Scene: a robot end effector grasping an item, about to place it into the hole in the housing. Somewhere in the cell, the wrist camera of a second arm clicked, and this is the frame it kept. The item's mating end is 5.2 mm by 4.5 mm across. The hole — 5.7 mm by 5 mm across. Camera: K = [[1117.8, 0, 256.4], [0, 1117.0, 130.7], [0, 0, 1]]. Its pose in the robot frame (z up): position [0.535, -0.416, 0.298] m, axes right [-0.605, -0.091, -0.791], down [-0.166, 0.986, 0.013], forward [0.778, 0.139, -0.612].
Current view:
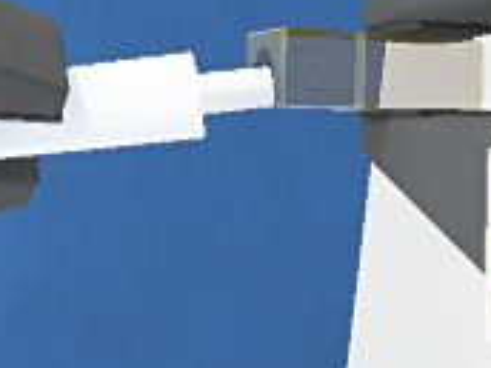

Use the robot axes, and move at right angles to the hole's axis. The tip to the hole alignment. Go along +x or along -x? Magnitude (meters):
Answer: 0.0050 m +x
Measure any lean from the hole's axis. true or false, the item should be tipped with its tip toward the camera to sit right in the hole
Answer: false
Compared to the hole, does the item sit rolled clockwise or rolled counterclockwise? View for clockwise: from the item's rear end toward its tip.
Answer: counterclockwise
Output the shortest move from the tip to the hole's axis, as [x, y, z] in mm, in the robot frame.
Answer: [5.0, -1.6, -1.2]
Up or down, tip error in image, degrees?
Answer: Up 8.7°
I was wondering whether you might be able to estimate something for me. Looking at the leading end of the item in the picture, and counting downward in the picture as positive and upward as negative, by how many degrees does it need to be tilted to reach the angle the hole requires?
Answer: +8.7°
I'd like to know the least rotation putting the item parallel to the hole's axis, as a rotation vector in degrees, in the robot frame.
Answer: [10, -14, -2]
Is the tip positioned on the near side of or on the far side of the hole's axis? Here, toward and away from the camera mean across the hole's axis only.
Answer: near side
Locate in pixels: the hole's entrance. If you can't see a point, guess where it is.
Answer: (263,68)
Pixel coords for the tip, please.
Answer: (270,86)
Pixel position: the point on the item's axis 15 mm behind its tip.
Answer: (139,101)
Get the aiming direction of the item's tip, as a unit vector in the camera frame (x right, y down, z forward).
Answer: [0.98, -0.12, 0.15]
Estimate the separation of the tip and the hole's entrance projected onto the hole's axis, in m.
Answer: 0.0014
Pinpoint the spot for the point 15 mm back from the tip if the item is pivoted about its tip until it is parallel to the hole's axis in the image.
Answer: (146,81)
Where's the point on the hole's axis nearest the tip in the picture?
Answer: (252,67)
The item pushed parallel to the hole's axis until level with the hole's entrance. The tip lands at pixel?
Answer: (280,86)
